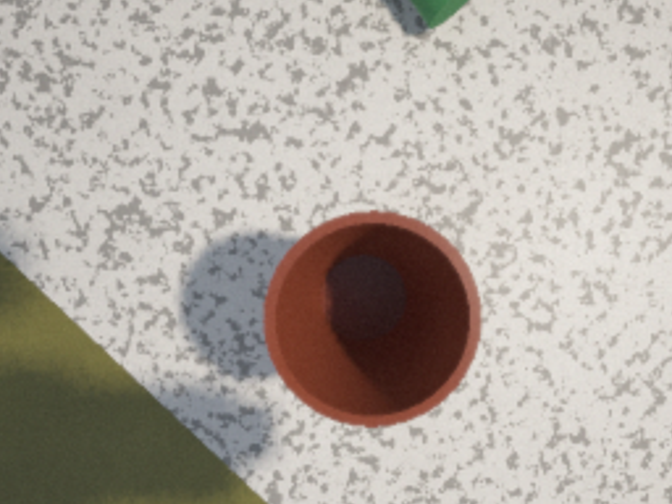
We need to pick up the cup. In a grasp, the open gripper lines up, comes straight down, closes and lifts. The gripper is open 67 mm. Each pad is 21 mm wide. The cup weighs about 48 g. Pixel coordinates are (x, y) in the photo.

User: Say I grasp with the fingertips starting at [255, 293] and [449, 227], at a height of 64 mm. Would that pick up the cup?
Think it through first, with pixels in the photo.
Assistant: Way in: clear.
The fingers overlap it by 20 mm from their tips.
Width at the pads: 61 mm
Once gripped, the pads press on it about 10° from head-on.
Weight: about 48 g
Center of mass: [366, 306], 20 mm horizontally from the middle of where it's gripped
The pads can hold that.
Answer: Yes.
